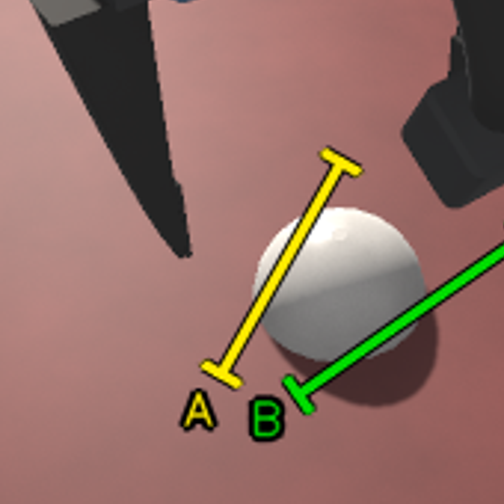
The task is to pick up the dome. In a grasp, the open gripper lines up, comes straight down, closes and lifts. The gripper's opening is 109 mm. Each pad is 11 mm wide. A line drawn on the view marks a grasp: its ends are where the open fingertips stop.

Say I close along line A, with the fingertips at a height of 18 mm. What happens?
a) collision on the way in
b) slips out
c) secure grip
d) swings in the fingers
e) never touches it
b
